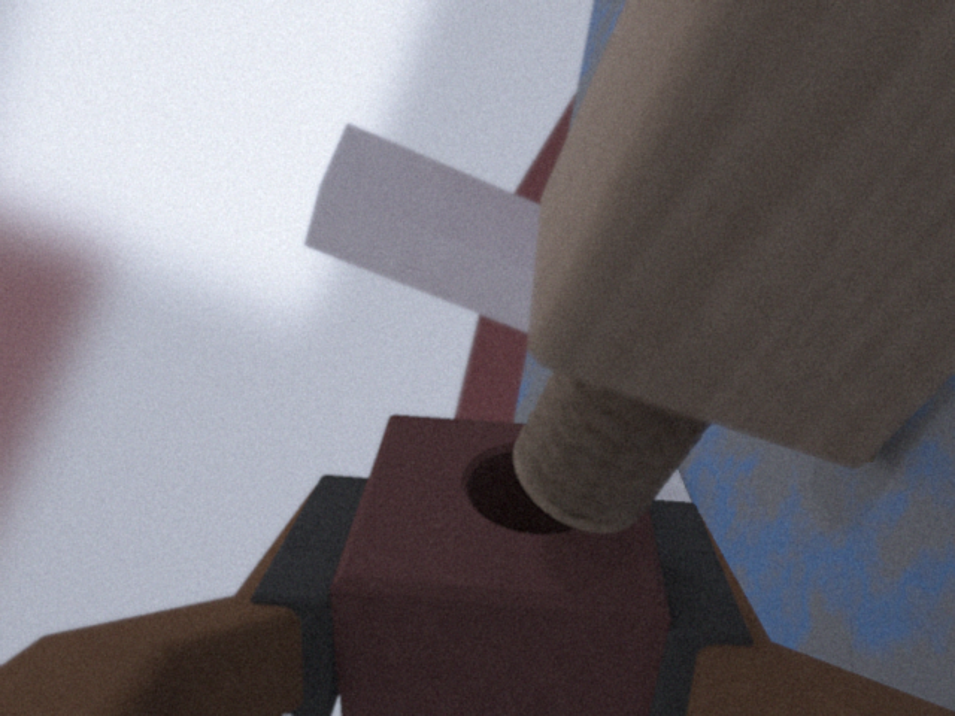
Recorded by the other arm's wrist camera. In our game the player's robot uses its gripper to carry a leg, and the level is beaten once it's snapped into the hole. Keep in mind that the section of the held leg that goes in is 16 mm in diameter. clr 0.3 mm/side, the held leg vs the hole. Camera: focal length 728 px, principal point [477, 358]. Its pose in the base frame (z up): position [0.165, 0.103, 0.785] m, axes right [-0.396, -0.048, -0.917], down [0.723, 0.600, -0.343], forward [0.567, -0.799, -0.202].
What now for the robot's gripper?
Swing the leg's back end 18° left and 10° away from the camera, pivoting on its leading end. Move the leg 5 mm left and 7 mm away from the camera. Then guide it straight in.

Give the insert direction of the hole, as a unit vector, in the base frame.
[0.92, 0.15, -0.37]

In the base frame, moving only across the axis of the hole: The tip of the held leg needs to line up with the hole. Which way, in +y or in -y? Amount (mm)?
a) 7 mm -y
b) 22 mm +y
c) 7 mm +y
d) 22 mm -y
a

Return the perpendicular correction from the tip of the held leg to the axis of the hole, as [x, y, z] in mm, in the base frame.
[2.5, -7.4, 3.3]

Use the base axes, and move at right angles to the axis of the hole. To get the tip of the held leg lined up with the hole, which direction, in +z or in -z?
+z

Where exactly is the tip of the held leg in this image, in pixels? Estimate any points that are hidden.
[578, 474]

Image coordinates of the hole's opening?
[534, 483]

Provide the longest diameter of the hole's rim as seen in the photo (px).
136 px

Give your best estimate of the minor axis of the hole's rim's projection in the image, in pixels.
84 px

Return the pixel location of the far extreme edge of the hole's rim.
[540, 445]

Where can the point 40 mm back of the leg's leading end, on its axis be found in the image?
[790, 142]

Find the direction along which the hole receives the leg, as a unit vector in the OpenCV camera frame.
[-0.03, 0.88, 0.47]

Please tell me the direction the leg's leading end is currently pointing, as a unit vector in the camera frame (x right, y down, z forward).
[-0.31, 0.72, 0.62]

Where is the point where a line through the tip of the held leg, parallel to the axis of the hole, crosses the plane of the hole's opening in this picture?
[572, 526]

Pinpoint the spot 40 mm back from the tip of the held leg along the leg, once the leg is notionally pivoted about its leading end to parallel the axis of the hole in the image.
[627, 86]
